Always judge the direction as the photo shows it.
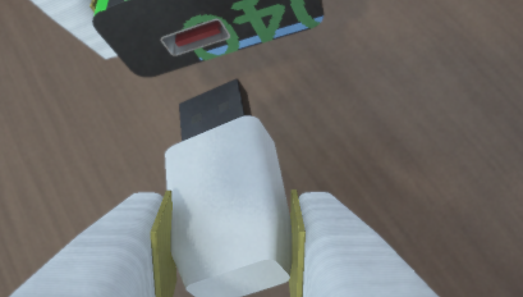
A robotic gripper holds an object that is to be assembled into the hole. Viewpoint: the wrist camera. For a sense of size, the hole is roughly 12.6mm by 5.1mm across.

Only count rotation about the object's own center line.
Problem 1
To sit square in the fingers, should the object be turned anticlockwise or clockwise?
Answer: Clockwise
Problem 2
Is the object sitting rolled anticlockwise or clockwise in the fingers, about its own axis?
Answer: Anticlockwise
